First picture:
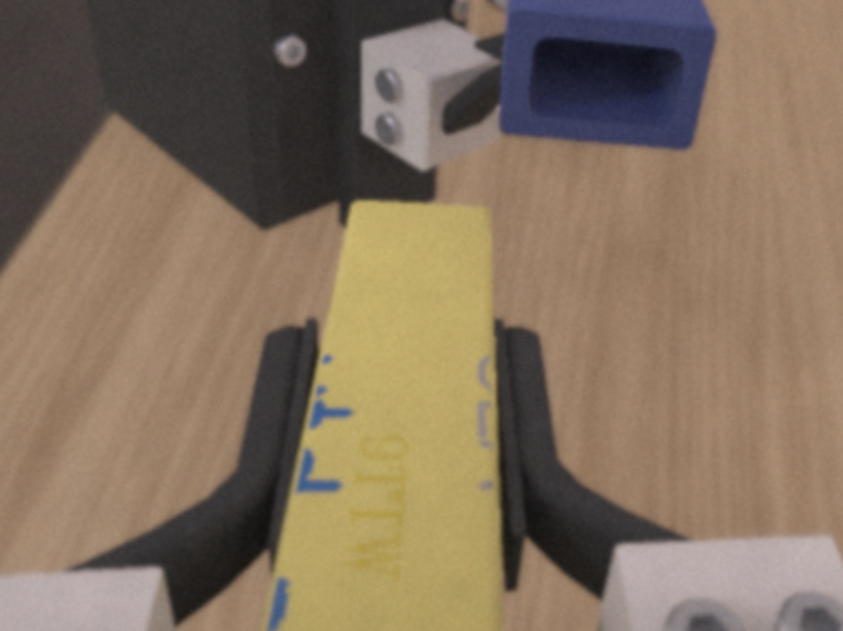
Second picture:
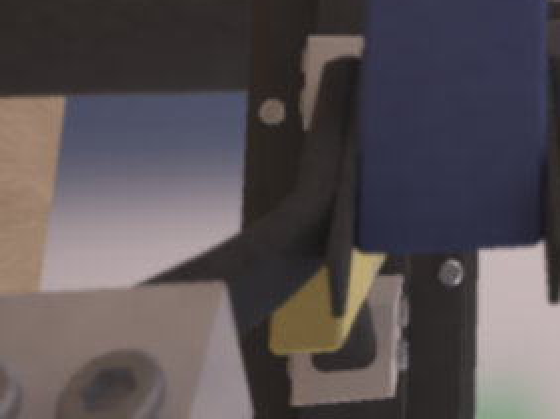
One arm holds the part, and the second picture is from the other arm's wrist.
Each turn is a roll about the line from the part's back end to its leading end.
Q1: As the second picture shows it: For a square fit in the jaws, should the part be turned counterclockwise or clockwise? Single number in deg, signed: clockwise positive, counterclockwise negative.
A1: 0
